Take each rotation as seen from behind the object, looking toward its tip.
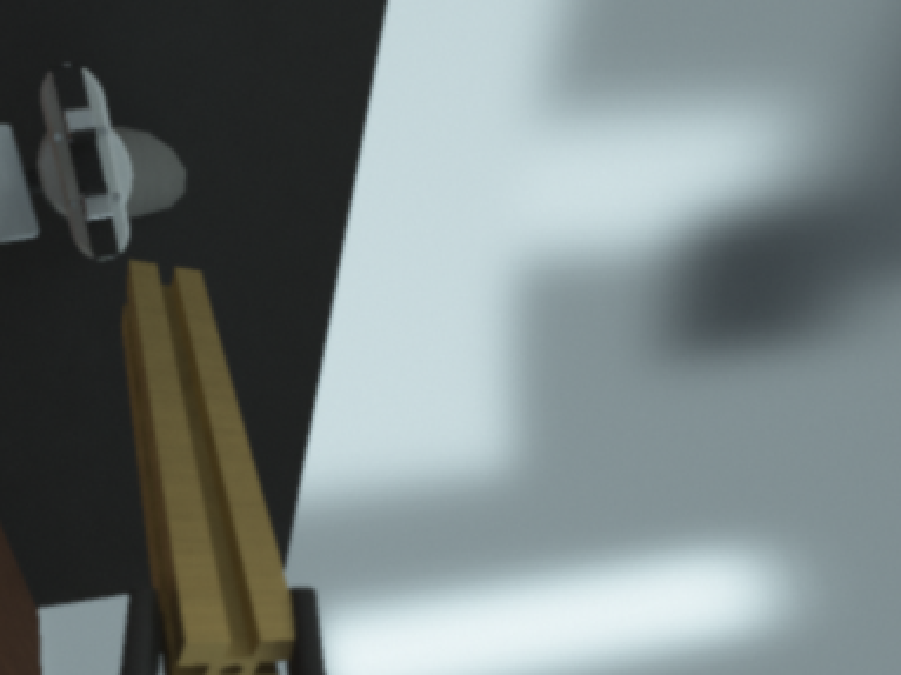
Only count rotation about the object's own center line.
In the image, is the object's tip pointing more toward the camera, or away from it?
Away
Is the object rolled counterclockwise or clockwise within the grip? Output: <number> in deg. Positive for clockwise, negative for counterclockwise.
13
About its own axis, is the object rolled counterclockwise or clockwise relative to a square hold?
Clockwise
